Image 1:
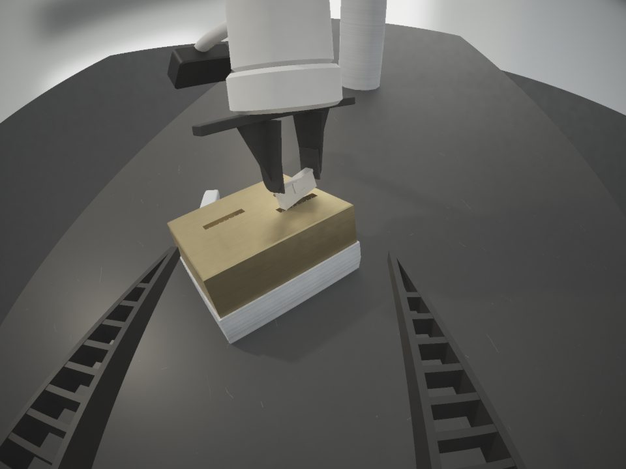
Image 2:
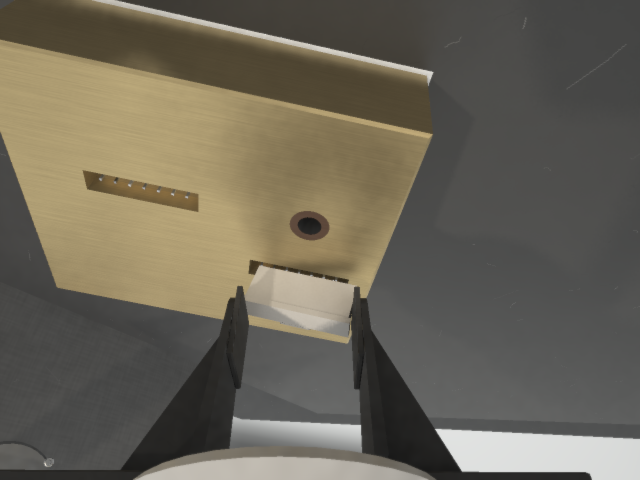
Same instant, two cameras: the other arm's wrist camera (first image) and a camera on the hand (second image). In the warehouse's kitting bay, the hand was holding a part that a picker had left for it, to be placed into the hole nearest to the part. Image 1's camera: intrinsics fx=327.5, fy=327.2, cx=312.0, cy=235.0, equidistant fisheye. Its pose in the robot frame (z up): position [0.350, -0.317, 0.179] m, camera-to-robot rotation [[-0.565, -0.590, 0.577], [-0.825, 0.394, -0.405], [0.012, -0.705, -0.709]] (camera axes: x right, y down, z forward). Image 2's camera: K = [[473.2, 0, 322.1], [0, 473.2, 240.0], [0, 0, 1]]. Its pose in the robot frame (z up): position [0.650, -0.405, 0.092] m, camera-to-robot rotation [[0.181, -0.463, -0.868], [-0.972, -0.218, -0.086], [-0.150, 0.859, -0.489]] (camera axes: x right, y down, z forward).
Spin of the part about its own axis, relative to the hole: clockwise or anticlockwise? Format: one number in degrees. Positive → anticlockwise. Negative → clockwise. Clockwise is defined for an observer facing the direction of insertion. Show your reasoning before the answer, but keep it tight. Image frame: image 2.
Across its leading end, its midline runs from (260, 271) to (356, 291)
Matched to the hole, that would run from (260, 266) to (355, 296)
So it's rolled about 10° anticlockwise
So: 10

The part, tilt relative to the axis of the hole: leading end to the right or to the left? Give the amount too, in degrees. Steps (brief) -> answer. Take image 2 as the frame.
Leading end at (307, 281)
10 mm back along its center line: (298, 305)
If it were straight, that would be at (303, 306)
The difference has a component of 4.8 px to the left
At about 3.23 px/mm, that's 4.8 / 3.23 = 1.5 mm
Its rear end leans asin(1.5 / 10) = 9° that way, so its leading end points to the right
So: 9° right

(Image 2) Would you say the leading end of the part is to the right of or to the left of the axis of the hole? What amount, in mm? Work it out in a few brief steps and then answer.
Leading end at (307, 281), hole at (298, 276)
Gap along the axis ≈ 2.5 mm
Pushed straight in, it lands at (308, 275)
Its miss has a component of 10.2 px to the right
Scale that way ≈ 3.04 px/mm
Offset = 10.2 / 3.04 = 3.4 mm
So: 3.4 mm right

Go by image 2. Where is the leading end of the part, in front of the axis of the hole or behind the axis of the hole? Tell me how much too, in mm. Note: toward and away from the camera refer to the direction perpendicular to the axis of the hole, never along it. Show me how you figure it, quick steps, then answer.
Image 2: leading end at (307, 281), hole at (298, 276)
Image 1: leading end at (298, 197), hole at (296, 202)
Let g be the gap along the axis, d the offset away from image 2's camera, and s the offset to the right in image 2
s ≈ 3.4 mm
In image 2 it looks 1.0 mm out along the axis: 0.77 g + 0.64 d - 0.01 s = 1.0
In image 1 it looks 3.6 mm out along the axis: 0.9 g - 0.38 d + 0.23 s = 3.6
Solving: g = 2.5 mm, d = -1.4 mm
So: 1.4 mm in front
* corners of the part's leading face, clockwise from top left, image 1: (280, 208), (310, 184), (316, 186), (286, 210)
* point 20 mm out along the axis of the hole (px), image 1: (292, 177)
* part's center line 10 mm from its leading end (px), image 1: (295, 185)
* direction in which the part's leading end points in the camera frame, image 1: [0.25, 0.75, 0.61]
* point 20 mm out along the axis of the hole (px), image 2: (288, 327)
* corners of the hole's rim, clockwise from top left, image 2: (249, 259), (349, 279), (344, 292), (248, 273)
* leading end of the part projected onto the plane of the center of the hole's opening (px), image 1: (299, 200)

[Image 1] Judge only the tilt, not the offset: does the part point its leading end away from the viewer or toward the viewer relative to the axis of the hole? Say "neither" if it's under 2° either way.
away

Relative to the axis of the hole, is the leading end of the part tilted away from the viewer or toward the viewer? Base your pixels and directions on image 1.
away

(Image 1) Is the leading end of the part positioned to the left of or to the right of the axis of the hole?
right

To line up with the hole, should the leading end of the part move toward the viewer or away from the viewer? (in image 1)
toward

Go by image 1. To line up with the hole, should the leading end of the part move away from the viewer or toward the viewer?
toward
